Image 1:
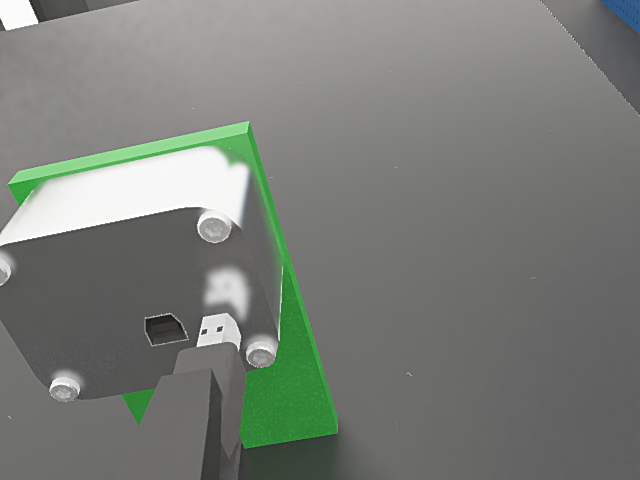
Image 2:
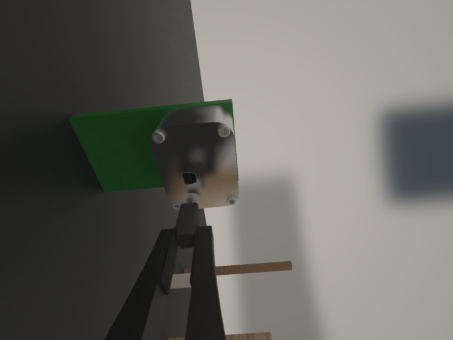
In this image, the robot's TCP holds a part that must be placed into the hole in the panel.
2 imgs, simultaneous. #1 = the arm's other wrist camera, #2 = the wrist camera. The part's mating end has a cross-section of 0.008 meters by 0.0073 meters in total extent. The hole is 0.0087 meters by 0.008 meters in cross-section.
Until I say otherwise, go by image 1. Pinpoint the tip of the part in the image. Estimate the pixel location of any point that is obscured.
(219, 326)

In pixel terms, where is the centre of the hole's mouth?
(164, 329)

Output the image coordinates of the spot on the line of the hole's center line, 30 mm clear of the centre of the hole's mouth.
(135, 430)

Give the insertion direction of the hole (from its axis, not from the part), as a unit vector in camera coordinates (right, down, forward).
[-0.02, -0.54, 0.84]

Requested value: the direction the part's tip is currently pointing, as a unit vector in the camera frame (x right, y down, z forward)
[-0.01, -0.53, 0.85]

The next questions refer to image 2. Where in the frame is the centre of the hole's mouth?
(189, 178)

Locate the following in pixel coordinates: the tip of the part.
(192, 197)

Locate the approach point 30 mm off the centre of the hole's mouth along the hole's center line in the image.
(182, 211)

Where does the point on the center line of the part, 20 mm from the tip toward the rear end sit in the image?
(189, 219)

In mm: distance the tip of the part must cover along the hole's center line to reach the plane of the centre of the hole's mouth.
2 mm

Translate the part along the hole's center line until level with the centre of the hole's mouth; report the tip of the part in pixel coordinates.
(192, 195)

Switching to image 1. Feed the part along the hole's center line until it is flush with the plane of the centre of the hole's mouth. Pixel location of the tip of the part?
(221, 320)

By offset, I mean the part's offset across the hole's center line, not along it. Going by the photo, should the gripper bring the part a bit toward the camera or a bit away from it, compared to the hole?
A bit away from the camera, 6 mm.

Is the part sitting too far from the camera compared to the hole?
No

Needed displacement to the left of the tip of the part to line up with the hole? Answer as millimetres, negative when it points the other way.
12

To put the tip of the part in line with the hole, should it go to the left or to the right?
Left

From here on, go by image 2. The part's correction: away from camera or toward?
Toward the camera.

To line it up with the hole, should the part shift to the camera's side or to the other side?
the camera's side
